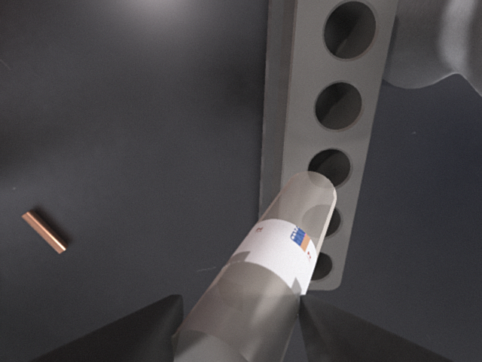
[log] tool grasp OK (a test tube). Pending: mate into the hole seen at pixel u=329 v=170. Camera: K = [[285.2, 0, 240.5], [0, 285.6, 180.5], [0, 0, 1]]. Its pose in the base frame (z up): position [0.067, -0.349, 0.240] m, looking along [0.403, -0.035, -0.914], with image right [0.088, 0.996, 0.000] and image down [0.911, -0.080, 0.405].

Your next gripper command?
Tilt the test tube's tail end 25 degrees right, pivoting on its leading end. Move the test tube 20.2 mm right and 0.9 mm down in the image. Then push it straight in.
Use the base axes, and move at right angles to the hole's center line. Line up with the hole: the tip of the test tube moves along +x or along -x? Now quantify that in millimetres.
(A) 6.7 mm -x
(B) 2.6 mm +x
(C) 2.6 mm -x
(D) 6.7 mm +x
B
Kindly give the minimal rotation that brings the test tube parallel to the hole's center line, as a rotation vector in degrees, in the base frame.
[-25, 1, 0]
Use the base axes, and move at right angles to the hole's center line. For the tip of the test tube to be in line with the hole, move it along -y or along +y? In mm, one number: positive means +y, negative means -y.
20.1
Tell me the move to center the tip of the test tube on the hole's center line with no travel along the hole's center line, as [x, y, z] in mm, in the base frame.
[2.6, 20.1, 0.0]
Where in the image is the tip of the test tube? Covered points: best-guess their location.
(310, 194)
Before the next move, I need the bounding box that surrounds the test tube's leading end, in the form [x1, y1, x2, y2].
[287, 172, 334, 214]
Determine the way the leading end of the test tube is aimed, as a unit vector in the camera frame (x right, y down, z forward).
[0.42, -0.39, 0.82]
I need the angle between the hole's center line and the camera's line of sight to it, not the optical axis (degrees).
27 degrees
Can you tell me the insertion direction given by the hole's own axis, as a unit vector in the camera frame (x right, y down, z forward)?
[0.00, -0.40, 0.91]
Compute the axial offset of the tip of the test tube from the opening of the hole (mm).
35.9 mm
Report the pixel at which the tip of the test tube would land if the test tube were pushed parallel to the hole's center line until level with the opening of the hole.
(297, 168)
